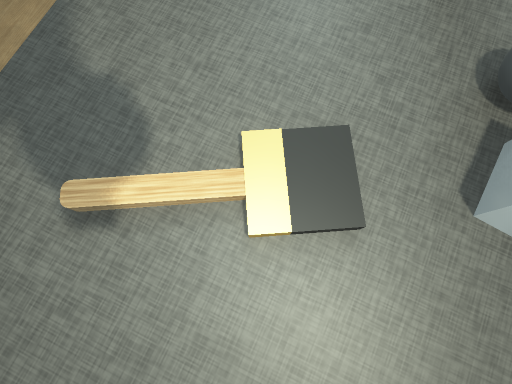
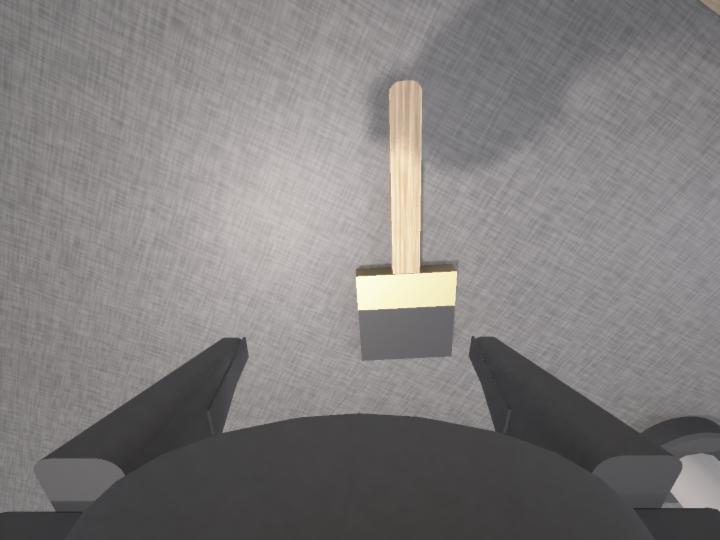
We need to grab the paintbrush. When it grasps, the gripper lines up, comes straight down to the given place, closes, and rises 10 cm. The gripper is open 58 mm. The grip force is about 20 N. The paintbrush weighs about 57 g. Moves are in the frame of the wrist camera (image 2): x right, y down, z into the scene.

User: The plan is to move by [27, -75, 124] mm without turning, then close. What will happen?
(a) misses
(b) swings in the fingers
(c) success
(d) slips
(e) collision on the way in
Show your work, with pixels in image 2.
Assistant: Open fingertips: [356, 180] and [451, 180]
Their height above the table: 7 mm
Way in: clear.
The fingers overlap it by 5 mm from their tips.
Width at the pads: 17 mm
Once gripped, the pads press on it head-on.
Weight: about 57 g
Center of mass: [405, 275], 64 mm horizontally from the middle of where it's gripped
The pads can hold that.
Answer: c

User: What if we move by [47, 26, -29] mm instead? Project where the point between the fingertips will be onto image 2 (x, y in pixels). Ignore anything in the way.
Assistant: [621, 527]

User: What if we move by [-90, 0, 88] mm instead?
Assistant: [183, 309]

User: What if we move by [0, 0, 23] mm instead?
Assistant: [359, 331]

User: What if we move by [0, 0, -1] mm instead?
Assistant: [358, 345]

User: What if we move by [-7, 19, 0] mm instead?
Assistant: [331, 418]

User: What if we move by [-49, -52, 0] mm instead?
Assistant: [172, 146]

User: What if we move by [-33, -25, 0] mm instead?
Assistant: [233, 252]

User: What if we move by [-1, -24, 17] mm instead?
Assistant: [356, 256]
